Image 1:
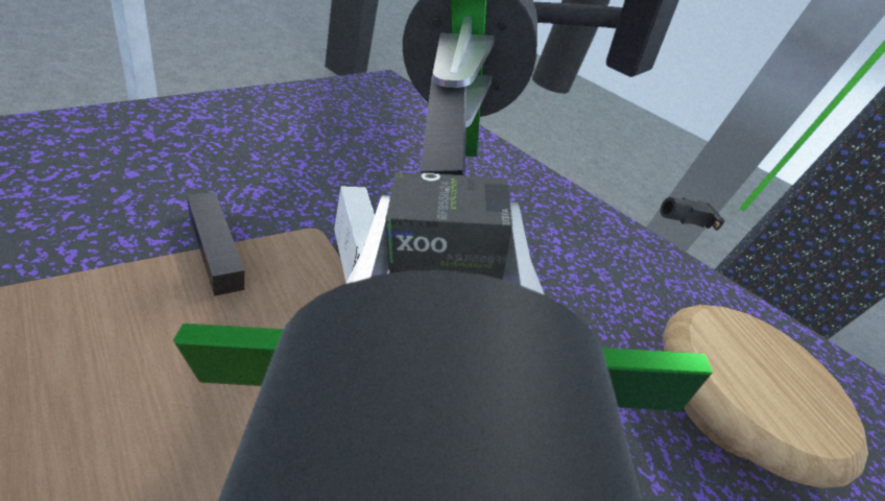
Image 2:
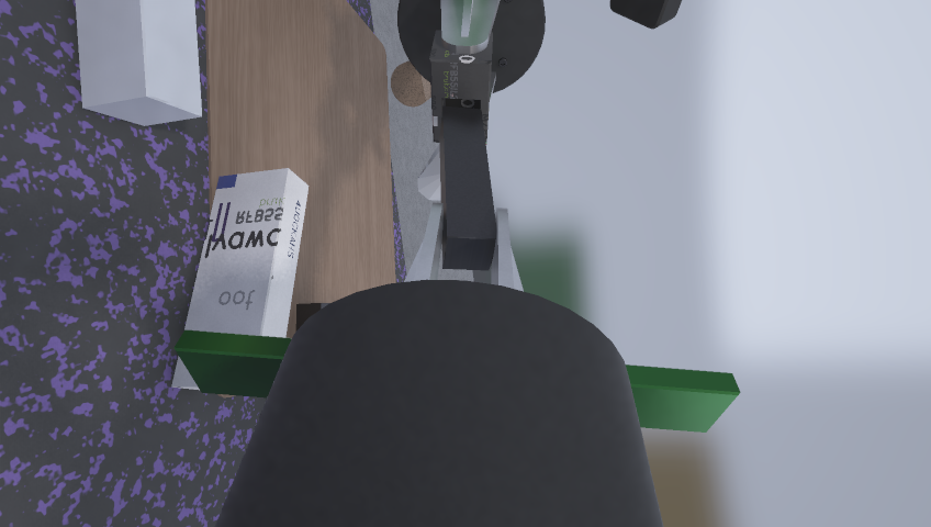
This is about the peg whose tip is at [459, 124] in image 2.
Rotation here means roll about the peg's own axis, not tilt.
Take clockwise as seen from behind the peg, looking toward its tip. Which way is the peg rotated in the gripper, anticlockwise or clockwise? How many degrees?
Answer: 4° clockwise
